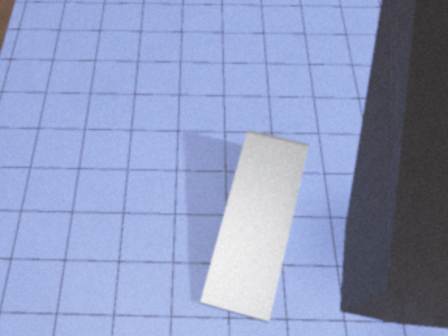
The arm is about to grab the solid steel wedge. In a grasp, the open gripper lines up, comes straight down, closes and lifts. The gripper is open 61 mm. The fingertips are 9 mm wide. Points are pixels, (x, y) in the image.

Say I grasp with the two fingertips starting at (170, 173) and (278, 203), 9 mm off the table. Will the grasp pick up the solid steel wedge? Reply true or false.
false
